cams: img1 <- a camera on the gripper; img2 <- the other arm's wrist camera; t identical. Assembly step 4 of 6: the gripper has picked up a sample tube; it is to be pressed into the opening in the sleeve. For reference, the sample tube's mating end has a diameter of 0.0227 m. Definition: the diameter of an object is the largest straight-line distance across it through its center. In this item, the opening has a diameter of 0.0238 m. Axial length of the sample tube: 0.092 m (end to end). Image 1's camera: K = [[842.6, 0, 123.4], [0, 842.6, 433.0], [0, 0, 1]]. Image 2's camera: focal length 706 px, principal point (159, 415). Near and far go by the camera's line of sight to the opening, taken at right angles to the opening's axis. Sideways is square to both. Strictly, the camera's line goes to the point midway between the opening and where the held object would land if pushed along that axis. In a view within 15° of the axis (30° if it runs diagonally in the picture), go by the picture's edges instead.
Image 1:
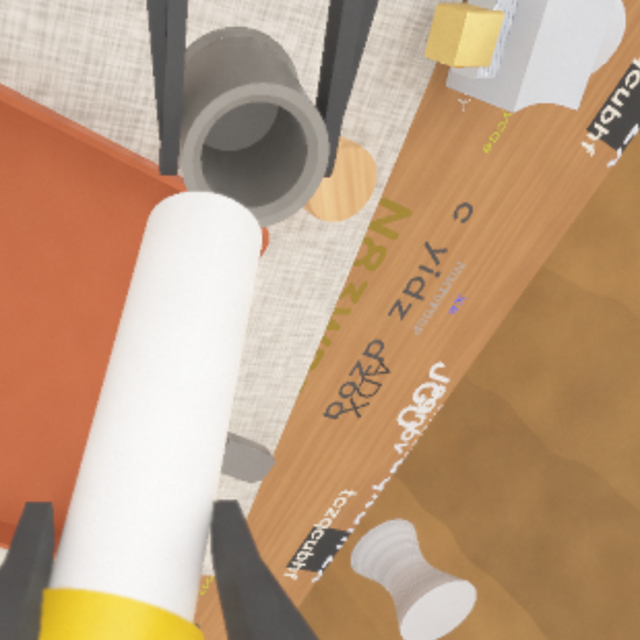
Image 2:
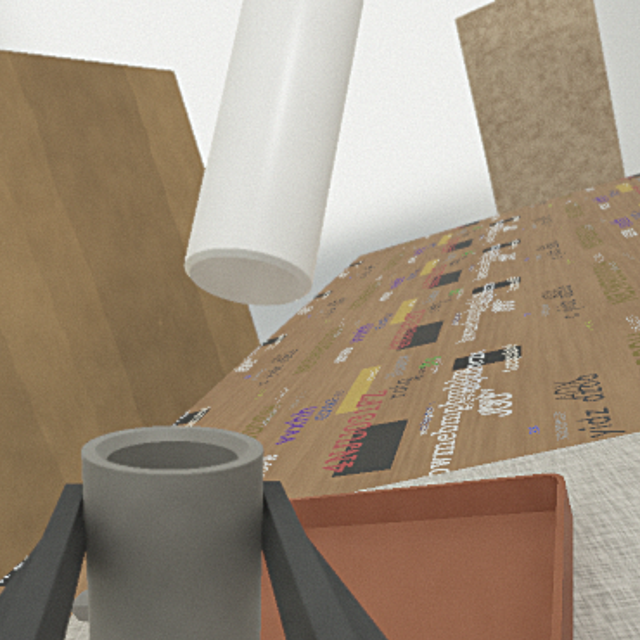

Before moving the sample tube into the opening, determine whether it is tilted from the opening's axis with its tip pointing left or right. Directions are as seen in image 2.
left

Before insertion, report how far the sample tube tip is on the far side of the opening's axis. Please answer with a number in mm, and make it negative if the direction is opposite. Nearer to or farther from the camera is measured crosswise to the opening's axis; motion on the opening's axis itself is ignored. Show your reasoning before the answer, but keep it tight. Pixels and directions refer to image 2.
Image 2: tip at (246, 282), opening at (172, 447)
Image 1: tip at (204, 231), opening at (255, 159)
Let g be the gap along the axis, d the offset away from image 2's camera, and s the offset to the right in image 2
s ≈ 13.2 mm
In image 2 it looks 28.8 mm out along the axis: 0.96 g + 0.26 d - 0.01 s = 28.8
In image 1 it looks 8.3 mm out along the axis: 0.37 g + 0.8 d - 0.47 s = 8.3
Solving: g = 28.8 mm, d = 4.8 mm
So: +4.8

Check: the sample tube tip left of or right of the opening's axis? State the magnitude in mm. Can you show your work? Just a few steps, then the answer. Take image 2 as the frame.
Tip at (246, 282), opening at (172, 447)
Gap along the axis ≈ 28.7 mm
Pushed straight in, it lands at (244, 439)
Its miss has a component of 72.4 px right
Scale that way ≈ 5.49 px/mm
Offset = 72.4 / 5.49 = 13.2 mm
So: right, 13.2 mm

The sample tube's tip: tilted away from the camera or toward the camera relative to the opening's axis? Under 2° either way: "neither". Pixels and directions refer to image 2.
toward
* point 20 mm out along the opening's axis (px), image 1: (269, 194)
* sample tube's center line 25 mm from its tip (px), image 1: (181, 332)
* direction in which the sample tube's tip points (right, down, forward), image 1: [0.21, -0.85, 0.48]
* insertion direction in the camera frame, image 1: [-0.02, -0.61, 0.80]
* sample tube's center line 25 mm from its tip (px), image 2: (271, 156)
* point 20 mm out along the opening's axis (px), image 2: (170, 335)
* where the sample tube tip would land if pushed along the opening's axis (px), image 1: (193, 178)

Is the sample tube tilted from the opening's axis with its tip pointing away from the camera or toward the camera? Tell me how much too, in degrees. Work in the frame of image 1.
toward, 18°
